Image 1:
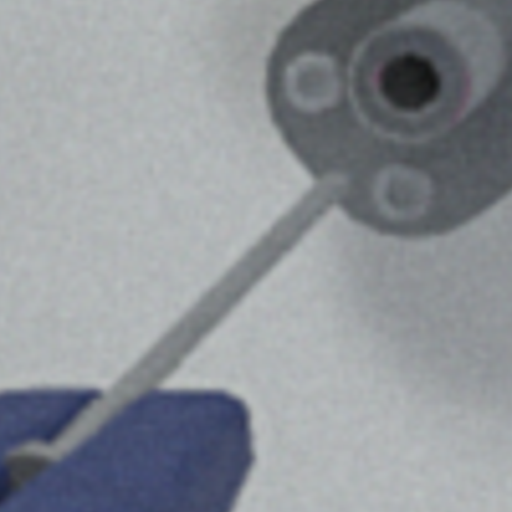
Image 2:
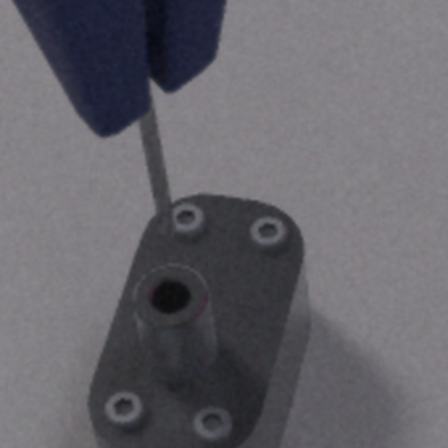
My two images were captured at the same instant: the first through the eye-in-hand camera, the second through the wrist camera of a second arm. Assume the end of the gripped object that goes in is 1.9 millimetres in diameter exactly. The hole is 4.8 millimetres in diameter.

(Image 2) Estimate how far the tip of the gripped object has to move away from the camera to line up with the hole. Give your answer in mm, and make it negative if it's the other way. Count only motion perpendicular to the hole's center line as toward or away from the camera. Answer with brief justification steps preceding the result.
Image 2: tip at [169, 238], hole at [170, 295]
Image 1: tip at [346, 172], hole at [408, 83]
Let g be the gap along the axis, d the offset away from image 2's camera, and s the offset to the right in image 2
s ≈ 1.2 mm
In image 2 it looks 6.5 mm out along the axis: 0.54 g + 0.84 d = 6.5
In image 1 it looks 7.2 mm out along the axis: 0.28 g - 0.88 d - 0.4 s = 7.2
Solving: g = 17.1 mm, d = -3.3 mm
=> 3.3
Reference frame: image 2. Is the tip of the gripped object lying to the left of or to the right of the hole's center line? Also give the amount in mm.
1.2 mm right
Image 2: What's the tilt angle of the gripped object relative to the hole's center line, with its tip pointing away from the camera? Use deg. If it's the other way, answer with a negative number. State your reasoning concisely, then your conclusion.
Tip at [169, 238]
20 mm back along its center line: [154, 159]
If it were straight, that would be at [151, 135]
The difference has a component of 22.3 px nearer to the camera
At about 7.39 px/mm, that's 22.3 / 7.39 = 3.0 mm
Its rear end leans asin(3.0 / 20) = 9° that way, so its tip points further from the camera
=> 9
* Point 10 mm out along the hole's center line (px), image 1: [377, 106]
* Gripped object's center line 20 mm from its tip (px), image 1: [241, 278]
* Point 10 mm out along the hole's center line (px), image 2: [162, 251]
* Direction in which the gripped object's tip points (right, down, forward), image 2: [-0.06, 0.50, 0.86]
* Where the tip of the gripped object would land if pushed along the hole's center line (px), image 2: [183, 315]
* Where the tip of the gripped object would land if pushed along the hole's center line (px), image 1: [402, 126]
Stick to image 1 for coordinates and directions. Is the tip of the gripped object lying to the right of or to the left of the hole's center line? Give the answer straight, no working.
Left
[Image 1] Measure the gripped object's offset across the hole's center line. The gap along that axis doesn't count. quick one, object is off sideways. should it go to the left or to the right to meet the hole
to the right
